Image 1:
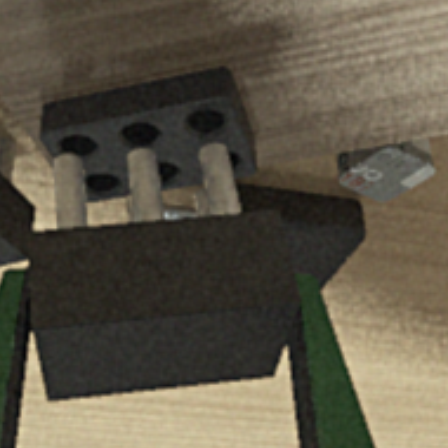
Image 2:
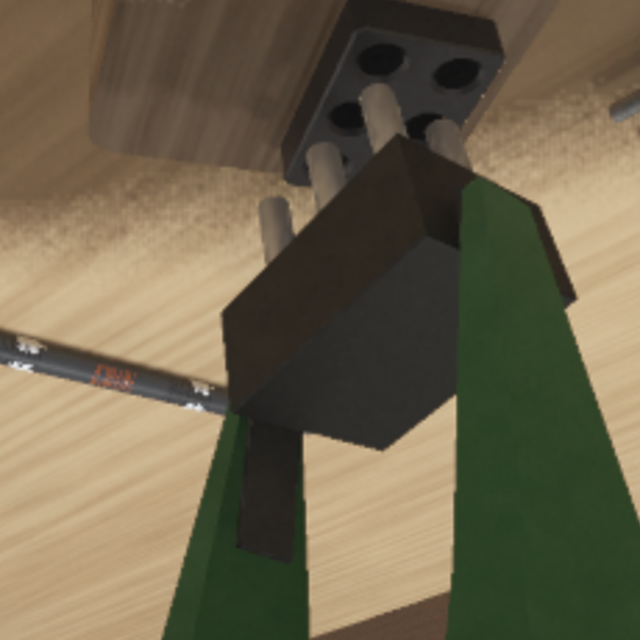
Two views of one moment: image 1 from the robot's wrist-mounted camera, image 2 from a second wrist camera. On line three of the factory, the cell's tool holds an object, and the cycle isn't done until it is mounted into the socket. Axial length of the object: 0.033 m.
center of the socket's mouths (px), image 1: (151, 156)
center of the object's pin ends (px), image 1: (140, 180)
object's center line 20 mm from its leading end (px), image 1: (155, 280)
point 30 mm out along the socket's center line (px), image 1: (148, 302)
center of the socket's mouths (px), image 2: (389, 124)
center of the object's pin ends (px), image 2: (356, 169)
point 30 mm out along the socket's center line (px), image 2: (420, 292)
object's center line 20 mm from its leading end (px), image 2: (382, 276)
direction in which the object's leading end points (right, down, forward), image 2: [-0.19, -0.72, 0.66]
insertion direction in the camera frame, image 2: [-0.14, -0.81, 0.56]
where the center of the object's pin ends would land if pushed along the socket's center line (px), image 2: (347, 115)
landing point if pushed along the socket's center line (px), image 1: (141, 132)
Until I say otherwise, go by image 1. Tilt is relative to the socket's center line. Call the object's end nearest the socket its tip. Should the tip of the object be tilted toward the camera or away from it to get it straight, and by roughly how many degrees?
Toward the camera, 3°
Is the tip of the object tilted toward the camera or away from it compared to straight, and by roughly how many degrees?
Away from the camera, 3°
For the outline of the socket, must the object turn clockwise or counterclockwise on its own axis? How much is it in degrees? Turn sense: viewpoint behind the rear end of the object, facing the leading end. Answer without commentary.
counterclockwise, 20 degrees
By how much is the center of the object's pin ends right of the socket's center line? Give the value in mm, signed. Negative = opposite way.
-1.8
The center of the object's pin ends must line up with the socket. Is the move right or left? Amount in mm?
right, 1.8 mm
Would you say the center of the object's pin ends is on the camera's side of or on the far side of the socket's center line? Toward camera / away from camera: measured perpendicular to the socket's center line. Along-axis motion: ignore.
camera's side
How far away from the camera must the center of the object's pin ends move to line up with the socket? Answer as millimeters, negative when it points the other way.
6.8
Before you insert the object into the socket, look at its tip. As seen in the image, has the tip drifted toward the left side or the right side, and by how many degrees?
The left side, 8 degrees
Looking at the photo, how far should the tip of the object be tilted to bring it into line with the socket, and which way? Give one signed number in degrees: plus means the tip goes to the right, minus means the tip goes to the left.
8°
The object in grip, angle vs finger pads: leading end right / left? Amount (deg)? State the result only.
left, 8 degrees
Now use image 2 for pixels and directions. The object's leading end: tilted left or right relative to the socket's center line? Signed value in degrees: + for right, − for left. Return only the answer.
-4
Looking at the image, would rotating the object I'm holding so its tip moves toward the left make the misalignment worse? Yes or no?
Yes
